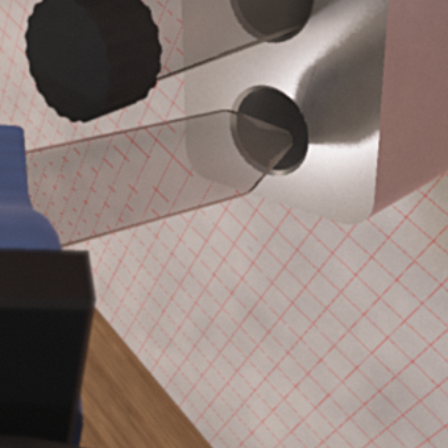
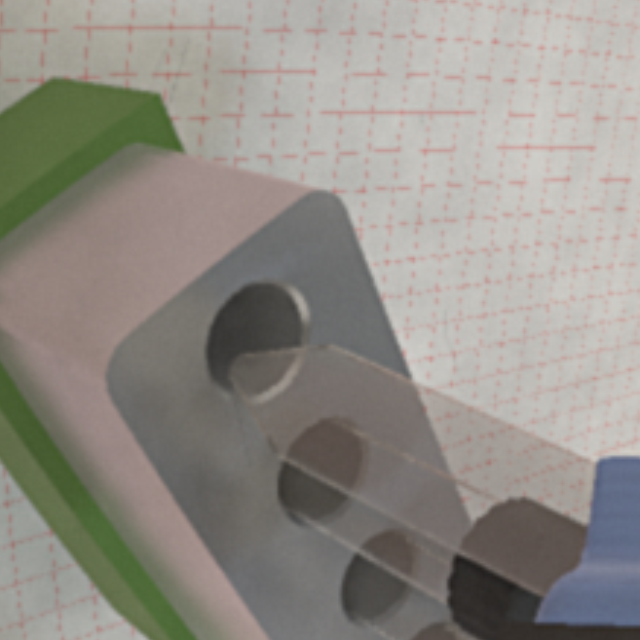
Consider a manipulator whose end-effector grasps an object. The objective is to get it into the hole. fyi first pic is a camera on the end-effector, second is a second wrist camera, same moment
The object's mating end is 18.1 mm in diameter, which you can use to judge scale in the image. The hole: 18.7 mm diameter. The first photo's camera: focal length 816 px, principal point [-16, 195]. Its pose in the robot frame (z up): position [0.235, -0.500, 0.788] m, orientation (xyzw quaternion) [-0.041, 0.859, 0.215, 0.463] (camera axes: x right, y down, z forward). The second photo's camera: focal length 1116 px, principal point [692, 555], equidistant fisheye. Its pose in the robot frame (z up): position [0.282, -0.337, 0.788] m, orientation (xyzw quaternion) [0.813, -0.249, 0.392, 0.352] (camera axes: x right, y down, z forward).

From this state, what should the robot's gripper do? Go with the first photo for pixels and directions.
Swing the object's tail end 8 degrees toward the bottom of the picture, pivoting on its tip. Move the object 3.2 mm toward the top of the picture and 4.8 mm further from the camera. Then push it straight in.
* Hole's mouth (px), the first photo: [267, 131]
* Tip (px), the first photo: [283, 139]
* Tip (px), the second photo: [240, 368]
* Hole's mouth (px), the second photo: [259, 342]
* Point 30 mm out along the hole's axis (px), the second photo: [380, 397]
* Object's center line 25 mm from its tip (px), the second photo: [353, 424]
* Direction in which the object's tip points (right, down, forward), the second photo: [-0.86, -0.40, 0.32]
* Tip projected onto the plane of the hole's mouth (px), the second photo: [232, 364]
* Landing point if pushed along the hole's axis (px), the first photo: [290, 136]
